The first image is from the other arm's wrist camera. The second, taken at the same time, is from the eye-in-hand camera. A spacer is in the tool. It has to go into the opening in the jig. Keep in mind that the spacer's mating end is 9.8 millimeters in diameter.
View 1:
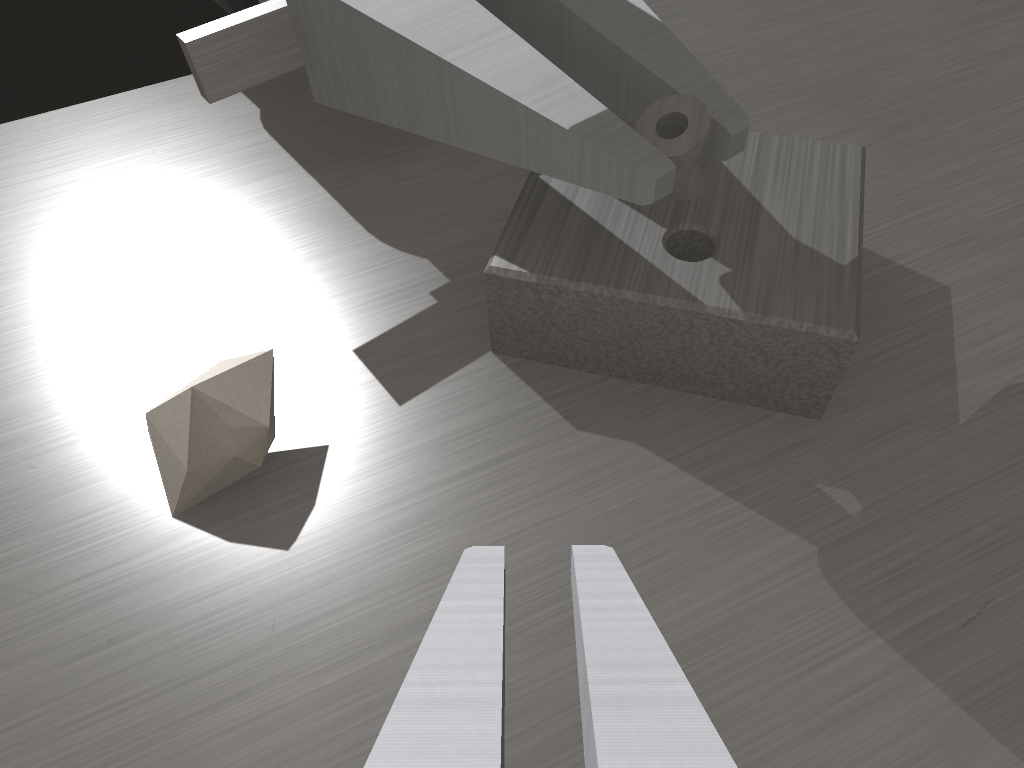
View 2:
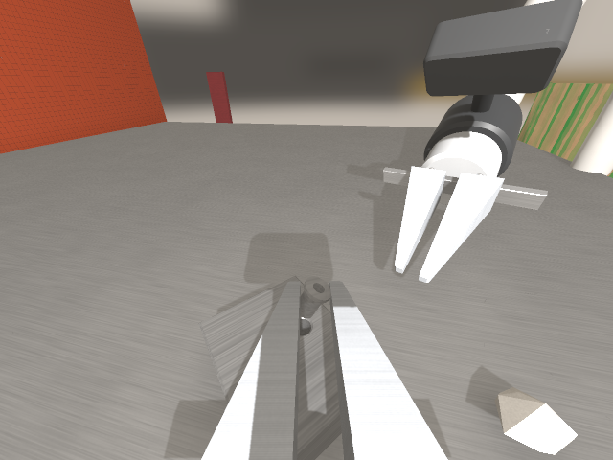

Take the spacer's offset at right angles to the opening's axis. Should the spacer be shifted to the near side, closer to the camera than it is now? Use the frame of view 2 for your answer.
No
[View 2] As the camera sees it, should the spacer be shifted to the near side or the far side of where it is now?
the far side
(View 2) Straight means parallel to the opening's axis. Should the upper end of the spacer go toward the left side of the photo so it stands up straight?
Yes
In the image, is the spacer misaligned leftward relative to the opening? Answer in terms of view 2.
No
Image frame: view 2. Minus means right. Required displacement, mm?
1.7 mm
